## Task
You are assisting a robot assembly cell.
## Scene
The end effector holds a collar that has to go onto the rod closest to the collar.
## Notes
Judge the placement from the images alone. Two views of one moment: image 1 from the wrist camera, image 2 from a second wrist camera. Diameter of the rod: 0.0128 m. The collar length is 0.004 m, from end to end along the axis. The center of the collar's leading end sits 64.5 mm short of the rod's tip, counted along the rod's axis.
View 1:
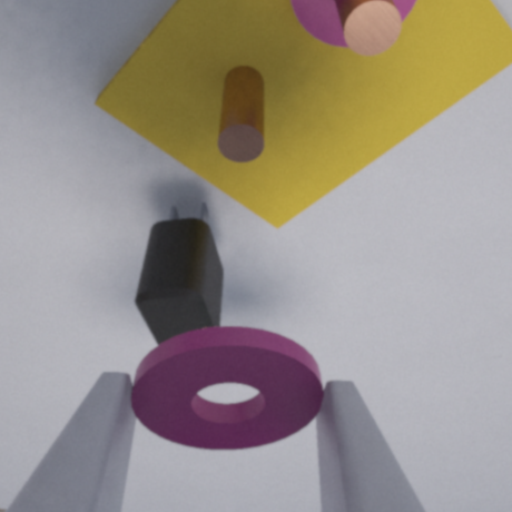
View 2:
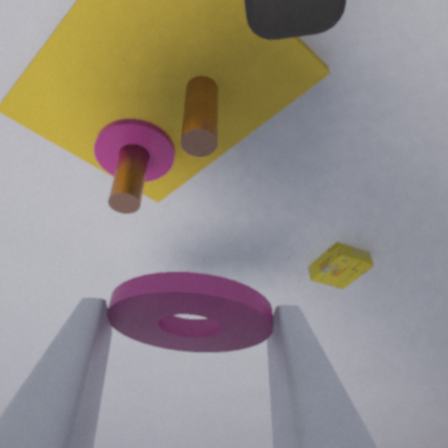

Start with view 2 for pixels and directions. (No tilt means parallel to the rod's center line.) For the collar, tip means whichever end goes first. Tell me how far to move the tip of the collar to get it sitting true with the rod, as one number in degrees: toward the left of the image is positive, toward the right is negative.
3°

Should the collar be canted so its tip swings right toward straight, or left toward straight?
Left

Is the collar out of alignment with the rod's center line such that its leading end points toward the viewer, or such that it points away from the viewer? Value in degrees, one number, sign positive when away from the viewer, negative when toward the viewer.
-6

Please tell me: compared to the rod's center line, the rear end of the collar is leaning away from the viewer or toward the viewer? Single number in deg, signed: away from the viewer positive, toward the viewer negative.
6

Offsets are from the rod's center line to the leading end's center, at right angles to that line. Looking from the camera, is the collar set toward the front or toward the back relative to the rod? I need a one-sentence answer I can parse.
It is set toward the front.

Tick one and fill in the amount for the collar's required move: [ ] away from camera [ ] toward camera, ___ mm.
Away from camera, 9.2 mm
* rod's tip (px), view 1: (241, 144)
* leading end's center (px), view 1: (228, 384)
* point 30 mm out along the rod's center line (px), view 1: (237, 222)
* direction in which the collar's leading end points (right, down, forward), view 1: [-0.05, -0.62, 0.78]
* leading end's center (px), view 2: (191, 307)
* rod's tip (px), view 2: (199, 143)
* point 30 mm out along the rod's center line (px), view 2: (195, 211)
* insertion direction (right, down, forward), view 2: [0.01, -0.69, 0.72]
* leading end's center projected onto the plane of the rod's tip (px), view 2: (200, 122)
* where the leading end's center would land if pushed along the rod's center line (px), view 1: (239, 170)
